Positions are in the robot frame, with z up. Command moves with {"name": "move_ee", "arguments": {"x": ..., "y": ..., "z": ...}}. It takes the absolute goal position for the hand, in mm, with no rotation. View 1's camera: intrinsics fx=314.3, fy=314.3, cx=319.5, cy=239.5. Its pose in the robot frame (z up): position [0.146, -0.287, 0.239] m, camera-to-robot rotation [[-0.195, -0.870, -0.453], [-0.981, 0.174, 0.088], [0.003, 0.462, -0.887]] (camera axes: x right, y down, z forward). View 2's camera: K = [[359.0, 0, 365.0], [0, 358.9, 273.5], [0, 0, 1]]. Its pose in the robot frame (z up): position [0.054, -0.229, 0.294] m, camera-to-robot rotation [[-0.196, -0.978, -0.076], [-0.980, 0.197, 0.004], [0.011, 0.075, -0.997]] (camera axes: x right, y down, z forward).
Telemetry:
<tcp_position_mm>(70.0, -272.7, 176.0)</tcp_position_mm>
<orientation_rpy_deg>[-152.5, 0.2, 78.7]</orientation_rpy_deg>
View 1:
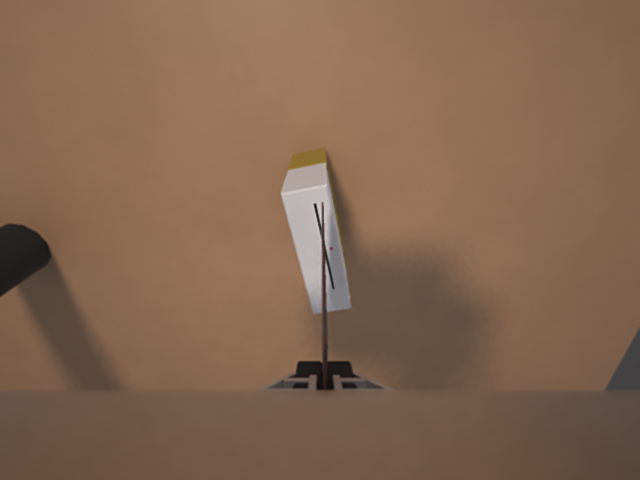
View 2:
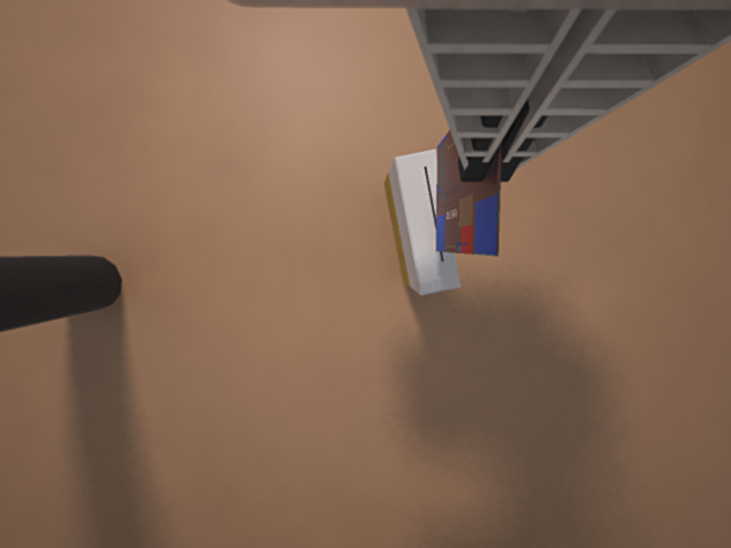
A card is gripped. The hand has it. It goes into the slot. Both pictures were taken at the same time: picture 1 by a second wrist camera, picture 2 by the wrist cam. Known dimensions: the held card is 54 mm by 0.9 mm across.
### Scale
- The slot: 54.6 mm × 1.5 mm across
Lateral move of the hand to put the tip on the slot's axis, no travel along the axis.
{"name": "move_ee", "arguments": {"x": 63.5, "y": -273.0, "z": 176.0}}
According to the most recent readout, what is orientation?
[-152.5, 0.2, 78.7]
